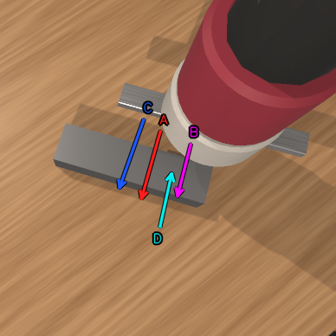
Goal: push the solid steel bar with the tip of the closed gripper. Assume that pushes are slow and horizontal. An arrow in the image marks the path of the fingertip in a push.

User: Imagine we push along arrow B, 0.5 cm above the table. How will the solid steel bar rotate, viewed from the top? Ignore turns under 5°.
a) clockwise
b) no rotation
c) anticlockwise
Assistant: a
